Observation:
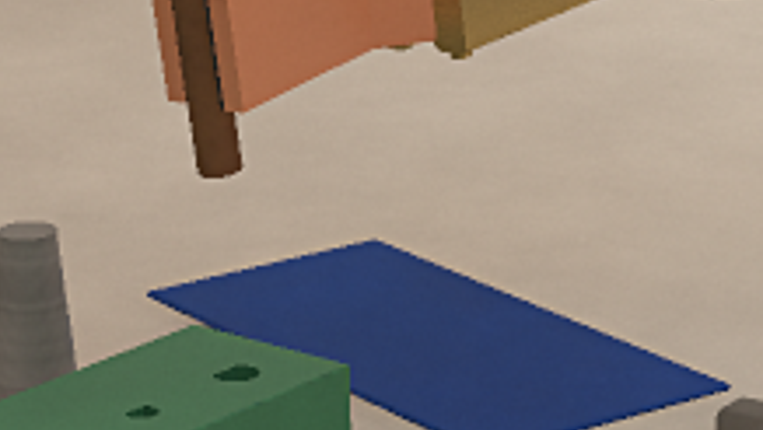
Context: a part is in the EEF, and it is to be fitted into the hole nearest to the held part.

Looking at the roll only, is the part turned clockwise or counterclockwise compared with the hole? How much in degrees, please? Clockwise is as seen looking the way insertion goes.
Unclear from this view: probably between 30° clockwise and 6° counterclockwise. A closer look or another angle would help.
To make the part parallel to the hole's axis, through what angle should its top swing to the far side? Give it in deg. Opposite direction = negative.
5
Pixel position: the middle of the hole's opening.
(235, 373)
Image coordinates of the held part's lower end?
(220, 169)
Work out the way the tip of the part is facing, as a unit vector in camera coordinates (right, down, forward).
[0.13, 0.91, 0.39]
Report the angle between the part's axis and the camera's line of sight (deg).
69°
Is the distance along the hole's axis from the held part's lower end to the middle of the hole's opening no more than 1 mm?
No
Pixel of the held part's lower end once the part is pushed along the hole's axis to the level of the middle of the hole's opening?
(226, 375)
